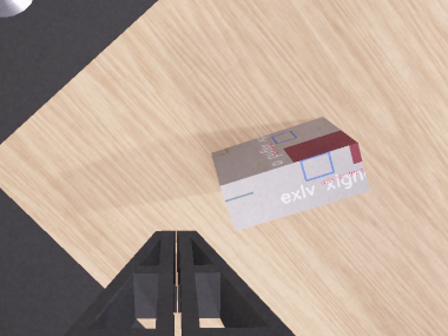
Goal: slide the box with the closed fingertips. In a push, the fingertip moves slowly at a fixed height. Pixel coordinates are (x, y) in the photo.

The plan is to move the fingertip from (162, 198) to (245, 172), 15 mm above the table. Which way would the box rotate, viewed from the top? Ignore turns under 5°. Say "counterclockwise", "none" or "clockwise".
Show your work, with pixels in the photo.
In the photo, it goes mostly right.
The center of mass is at (282, 170). Projected to the push's height, it's at (277, 162).
The push's line passes through the center of mass.
Pushing right, through the center of mass, slides it with almost no turn.
Answer: none
